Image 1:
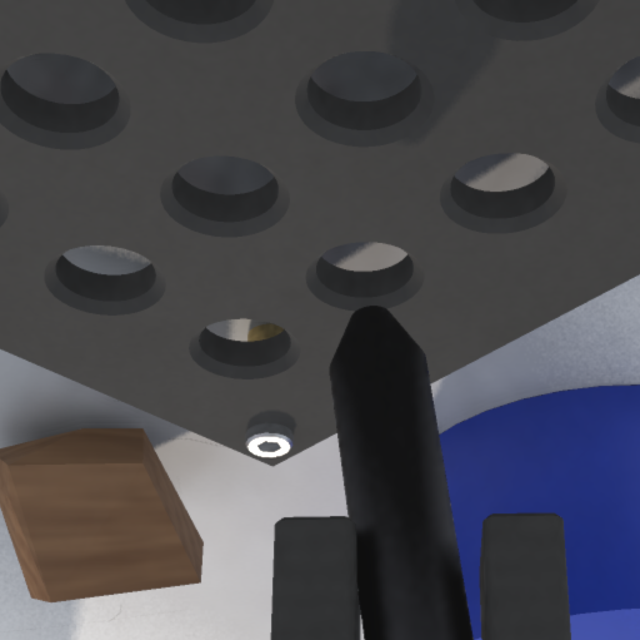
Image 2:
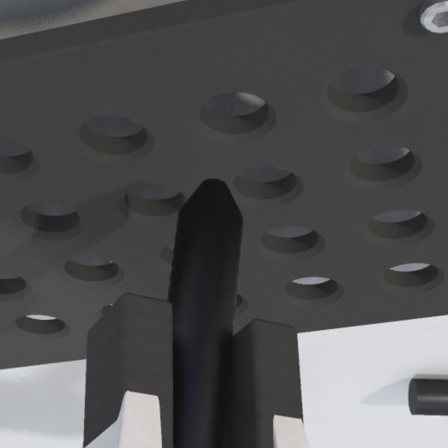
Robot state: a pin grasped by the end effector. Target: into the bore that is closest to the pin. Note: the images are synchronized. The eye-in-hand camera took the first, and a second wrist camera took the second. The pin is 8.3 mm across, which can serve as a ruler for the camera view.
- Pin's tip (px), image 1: (370, 317)
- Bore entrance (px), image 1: (365, 277)
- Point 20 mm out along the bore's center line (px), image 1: (370, 472)
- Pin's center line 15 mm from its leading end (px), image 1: (393, 469)
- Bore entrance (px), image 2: (234, 119)
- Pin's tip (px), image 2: (214, 186)
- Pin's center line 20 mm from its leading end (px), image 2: (198, 323)
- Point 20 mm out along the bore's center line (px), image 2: (236, 254)
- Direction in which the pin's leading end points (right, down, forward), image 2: [0.10, -0.85, 0.52]
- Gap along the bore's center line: 7.6 mm
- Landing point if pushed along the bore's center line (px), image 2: (214, 138)
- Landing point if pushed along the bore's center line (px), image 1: (368, 245)
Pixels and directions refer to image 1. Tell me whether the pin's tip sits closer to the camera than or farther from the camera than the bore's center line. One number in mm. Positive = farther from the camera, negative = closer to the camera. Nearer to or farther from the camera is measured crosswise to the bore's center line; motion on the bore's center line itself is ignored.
-4.9
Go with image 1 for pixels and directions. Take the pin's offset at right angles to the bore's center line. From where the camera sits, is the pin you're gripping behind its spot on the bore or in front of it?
In front
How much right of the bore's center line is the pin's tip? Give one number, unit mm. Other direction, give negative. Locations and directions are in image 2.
-2.7
